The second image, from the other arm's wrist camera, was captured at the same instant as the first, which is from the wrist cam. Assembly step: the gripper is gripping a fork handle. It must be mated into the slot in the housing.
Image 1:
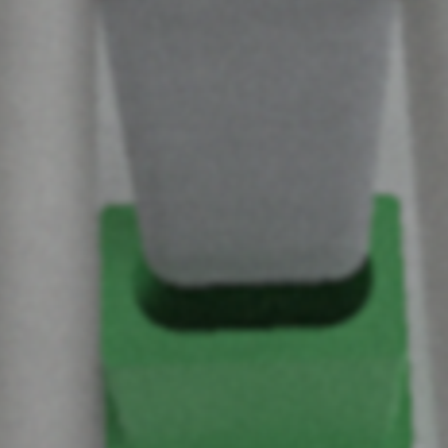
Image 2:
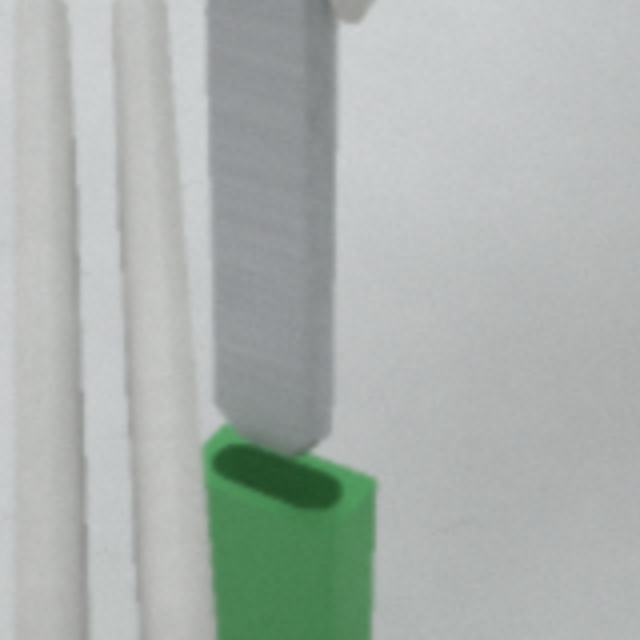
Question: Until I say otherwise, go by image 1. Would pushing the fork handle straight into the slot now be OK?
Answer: Yes. It's lined up and straight, so push it straight in.

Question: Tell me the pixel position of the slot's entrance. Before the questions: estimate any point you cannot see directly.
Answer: (252, 279)

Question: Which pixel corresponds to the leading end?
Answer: (256, 256)

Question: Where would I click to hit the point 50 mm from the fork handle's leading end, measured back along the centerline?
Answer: (248, 23)

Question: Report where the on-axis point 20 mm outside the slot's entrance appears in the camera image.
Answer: (249, 206)

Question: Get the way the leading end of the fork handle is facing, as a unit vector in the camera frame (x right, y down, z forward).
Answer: [0.04, 0.35, 0.93]

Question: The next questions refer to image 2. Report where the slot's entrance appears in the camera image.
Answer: (276, 476)

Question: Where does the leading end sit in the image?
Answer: (272, 440)

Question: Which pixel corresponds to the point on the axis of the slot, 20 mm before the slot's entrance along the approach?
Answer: (276, 344)

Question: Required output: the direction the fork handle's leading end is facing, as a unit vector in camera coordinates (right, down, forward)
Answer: [0.07, 0.87, 0.50]

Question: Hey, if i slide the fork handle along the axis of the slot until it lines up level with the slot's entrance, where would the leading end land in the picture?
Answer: (273, 476)

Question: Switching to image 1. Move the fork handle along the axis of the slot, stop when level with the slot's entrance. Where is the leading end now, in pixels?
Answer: (257, 275)
